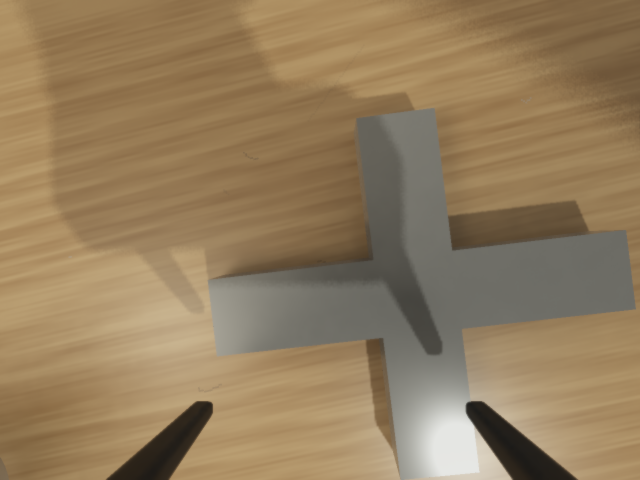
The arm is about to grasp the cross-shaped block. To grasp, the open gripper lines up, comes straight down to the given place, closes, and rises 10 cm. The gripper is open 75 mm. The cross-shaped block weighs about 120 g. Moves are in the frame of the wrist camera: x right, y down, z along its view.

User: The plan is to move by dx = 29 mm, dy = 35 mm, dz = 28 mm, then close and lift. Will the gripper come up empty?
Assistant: Yes.

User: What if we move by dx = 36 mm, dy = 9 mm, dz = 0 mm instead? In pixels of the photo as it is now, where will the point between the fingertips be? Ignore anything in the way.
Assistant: [459, 438]
